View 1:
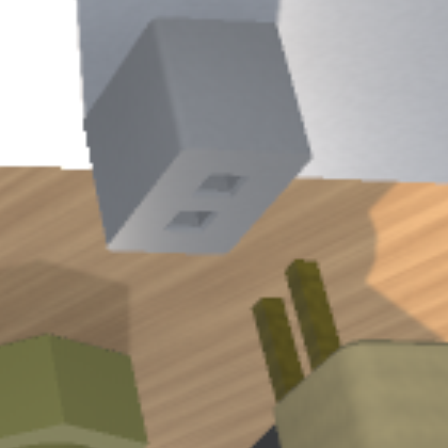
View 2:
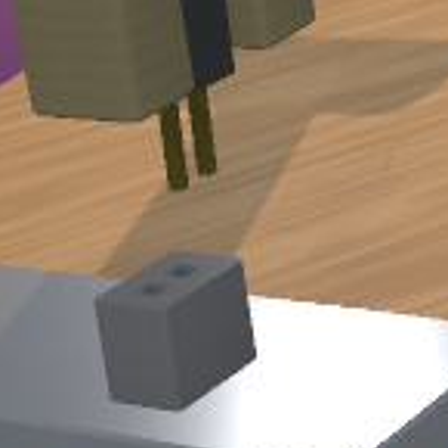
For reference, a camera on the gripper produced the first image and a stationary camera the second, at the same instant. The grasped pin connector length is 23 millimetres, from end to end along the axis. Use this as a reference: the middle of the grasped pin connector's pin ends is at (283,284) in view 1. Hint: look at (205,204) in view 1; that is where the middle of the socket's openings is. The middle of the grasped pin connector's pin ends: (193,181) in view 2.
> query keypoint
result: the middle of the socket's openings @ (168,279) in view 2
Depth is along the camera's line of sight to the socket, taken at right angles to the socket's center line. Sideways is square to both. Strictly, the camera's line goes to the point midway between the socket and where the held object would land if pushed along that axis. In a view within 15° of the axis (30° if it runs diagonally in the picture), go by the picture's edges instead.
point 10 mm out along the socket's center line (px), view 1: (234,328)
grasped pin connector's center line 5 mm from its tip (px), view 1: (301,350)
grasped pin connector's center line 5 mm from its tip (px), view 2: (187,135)
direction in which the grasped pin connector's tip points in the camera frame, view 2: [0.13, 0.97, 0.20]
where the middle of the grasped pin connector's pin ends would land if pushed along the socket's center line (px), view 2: (206,263)
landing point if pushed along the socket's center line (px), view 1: (254,169)

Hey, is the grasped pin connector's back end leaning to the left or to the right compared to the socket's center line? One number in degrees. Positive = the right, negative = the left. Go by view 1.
1

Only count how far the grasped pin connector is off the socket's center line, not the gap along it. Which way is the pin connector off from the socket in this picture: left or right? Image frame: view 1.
right

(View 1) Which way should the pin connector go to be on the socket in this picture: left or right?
left

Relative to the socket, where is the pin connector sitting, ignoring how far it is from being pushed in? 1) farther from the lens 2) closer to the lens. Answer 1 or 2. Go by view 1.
2

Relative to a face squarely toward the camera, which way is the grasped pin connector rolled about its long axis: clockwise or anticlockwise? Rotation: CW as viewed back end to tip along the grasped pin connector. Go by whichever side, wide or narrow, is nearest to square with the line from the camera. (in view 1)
clockwise

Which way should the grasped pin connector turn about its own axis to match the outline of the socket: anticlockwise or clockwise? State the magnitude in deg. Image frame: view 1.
0°

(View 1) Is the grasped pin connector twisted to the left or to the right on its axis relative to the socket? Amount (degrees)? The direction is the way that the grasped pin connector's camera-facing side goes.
0°
